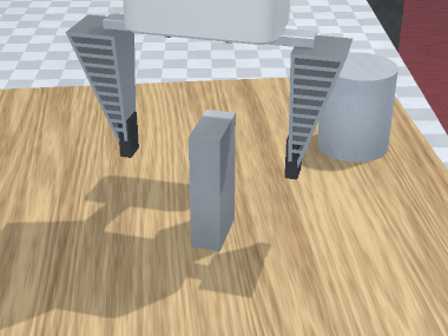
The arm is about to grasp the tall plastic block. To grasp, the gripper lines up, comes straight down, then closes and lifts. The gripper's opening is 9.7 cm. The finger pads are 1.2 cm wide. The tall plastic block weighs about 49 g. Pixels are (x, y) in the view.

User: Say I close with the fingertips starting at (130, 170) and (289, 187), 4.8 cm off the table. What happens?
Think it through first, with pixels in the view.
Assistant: Way in: clear.
The fingers overlap it by 2.9 cm from their tips.
Width at the pads: 1.8 cm
Once gripped, the pads press on it head-on.
Weight: about 49 g
Center of mass: (213, 180), 1.6 cm horizontally from the middle of where it's gripped
The pads can hold that.
Answer: It's held firmly, and lifts cleanly.
